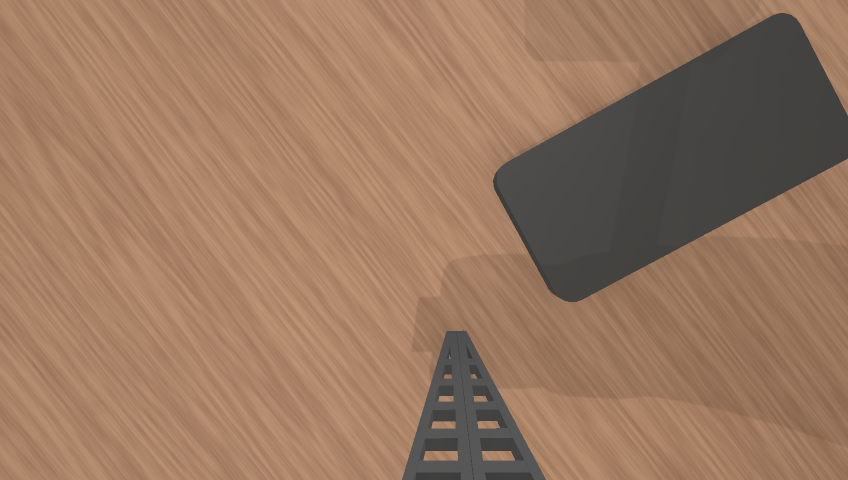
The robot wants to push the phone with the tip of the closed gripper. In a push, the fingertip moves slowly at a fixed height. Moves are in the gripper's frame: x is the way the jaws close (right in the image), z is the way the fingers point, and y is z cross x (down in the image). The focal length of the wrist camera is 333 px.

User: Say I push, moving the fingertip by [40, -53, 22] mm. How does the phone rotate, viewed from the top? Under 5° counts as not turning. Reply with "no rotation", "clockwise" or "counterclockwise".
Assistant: clockwise

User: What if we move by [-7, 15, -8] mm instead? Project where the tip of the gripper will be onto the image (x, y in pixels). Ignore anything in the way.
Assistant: [441, 375]

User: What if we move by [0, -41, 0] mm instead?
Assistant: [457, 249]
